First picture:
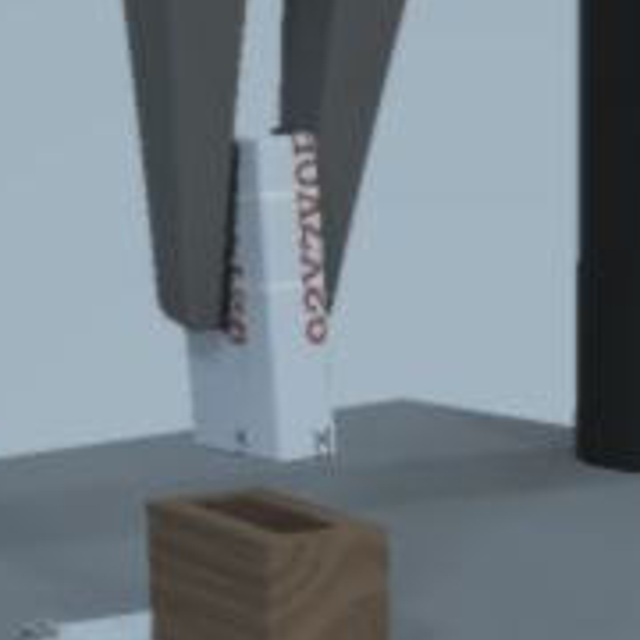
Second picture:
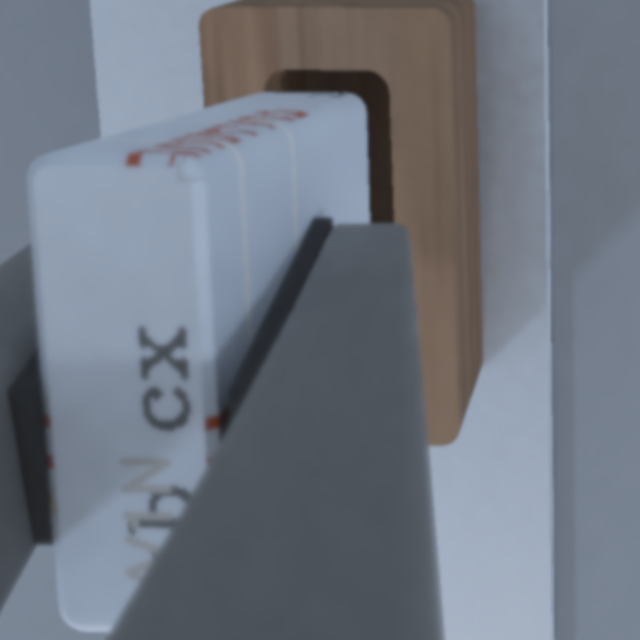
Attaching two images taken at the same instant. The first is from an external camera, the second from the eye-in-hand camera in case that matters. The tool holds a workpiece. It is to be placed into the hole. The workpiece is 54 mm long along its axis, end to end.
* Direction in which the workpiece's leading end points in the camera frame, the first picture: [0.05, 0.96, 0.29]
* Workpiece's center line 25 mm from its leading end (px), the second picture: [243, 314]
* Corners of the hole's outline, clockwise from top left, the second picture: [262, 69], [388, 69], [400, 391], [280, 390]
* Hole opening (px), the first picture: [264, 514]
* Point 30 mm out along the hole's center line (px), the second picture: [269, 306]
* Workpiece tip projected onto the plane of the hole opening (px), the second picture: [333, 237]
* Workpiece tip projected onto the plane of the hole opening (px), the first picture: [265, 514]
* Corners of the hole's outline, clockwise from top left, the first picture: [187, 503], [248, 495], [344, 526], [281, 534]
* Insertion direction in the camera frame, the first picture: [0.00, 0.95, 0.32]

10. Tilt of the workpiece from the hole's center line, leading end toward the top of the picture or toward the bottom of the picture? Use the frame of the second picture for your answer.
Down

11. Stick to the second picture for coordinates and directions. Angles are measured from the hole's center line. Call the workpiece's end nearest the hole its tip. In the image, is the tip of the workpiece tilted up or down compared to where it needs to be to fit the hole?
down

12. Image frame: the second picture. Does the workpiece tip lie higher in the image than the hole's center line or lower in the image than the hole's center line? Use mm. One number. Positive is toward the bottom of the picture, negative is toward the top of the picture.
0.4
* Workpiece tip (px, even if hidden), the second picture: [312, 262]

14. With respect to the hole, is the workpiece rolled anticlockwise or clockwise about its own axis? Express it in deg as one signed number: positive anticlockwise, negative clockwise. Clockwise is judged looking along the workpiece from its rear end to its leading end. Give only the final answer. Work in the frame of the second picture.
0
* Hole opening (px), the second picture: [333, 234]
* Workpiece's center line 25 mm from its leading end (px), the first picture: [252, 307]
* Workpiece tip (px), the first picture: [263, 451]

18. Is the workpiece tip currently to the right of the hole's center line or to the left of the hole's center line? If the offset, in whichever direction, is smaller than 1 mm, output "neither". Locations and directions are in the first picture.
neither
